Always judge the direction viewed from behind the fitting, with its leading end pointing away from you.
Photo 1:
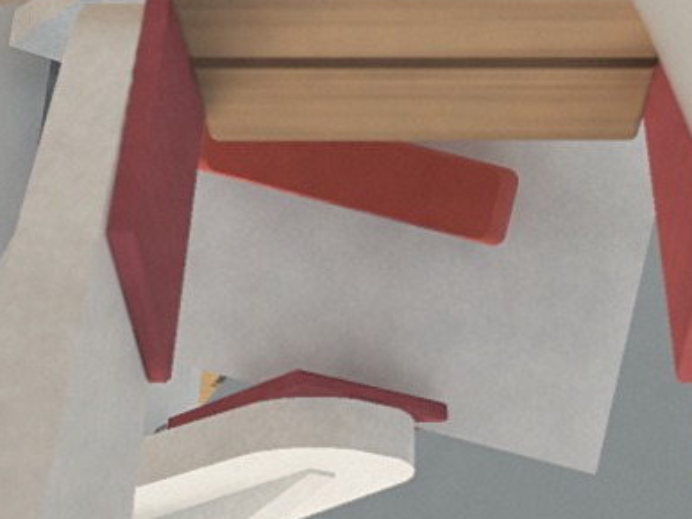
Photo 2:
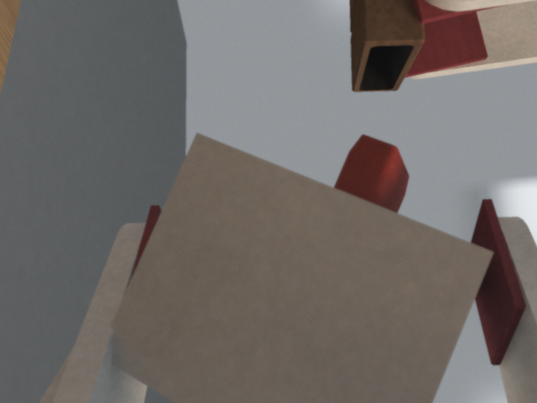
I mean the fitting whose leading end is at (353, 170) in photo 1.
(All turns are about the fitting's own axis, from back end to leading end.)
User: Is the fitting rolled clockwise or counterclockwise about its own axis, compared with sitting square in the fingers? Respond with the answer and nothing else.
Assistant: Counterclockwise

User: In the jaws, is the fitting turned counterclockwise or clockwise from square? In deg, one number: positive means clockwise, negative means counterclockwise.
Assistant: -14
